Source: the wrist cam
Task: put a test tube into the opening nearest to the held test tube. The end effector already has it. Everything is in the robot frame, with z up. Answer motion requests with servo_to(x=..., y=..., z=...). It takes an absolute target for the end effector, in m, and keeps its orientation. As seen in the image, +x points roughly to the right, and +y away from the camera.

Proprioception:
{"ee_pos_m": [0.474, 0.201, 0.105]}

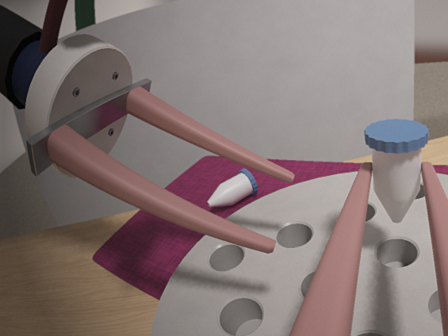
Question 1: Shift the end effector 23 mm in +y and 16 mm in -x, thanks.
servo_to(x=0.458, y=0.224, z=0.105)
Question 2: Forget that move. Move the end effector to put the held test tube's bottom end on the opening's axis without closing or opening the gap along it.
servo_to(x=0.474, y=0.200, z=0.105)
